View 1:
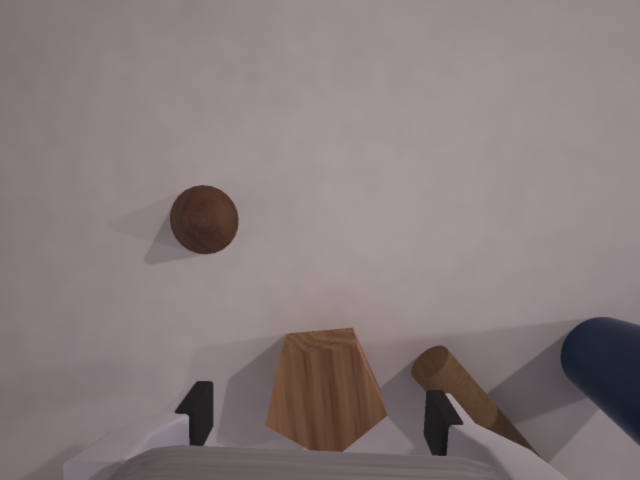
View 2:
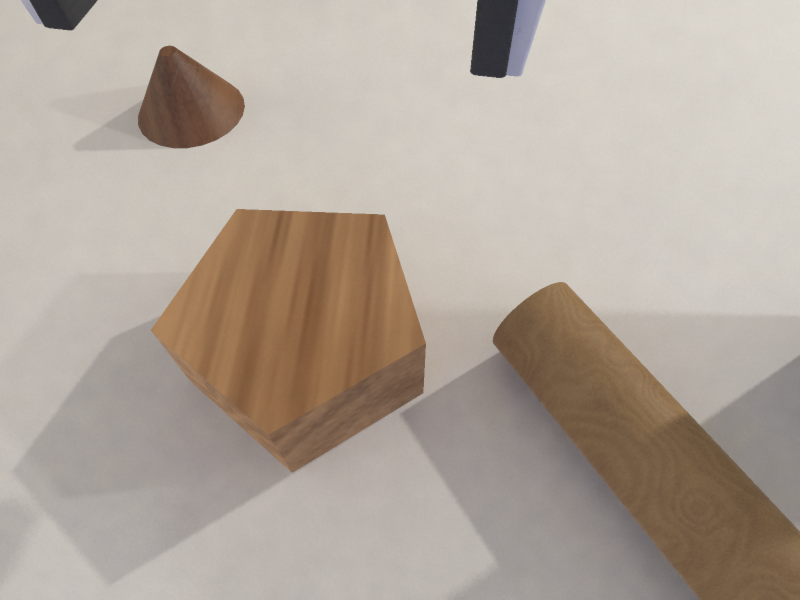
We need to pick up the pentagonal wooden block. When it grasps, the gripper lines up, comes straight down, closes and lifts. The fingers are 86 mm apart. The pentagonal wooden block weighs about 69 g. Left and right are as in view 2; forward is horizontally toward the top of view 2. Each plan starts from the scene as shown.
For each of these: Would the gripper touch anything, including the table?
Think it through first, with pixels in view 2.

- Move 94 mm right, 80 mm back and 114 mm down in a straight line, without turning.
Path of the gripper's tip: (278, 24) to (624, 521)
Height above the table: 92 mm to -22 mm
After 88 mm, a finger hits the pentagonal wooden block at (299, 328).
Answer: Yes.

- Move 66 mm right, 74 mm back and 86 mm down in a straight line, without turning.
Path of the gripper's tip: (278, 24) to (548, 477)
Height above the table: 92 mm to 6 mm
After 91 mm, a finger hits the pentagonal wooden block at (282, 360).
Answer: Yes.

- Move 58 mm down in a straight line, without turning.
Path of the gripper's tip: (278, 24) to (315, 205)
Height above the table: 92 mm to 33 mm
Nothing is in the way.
Answer: No.
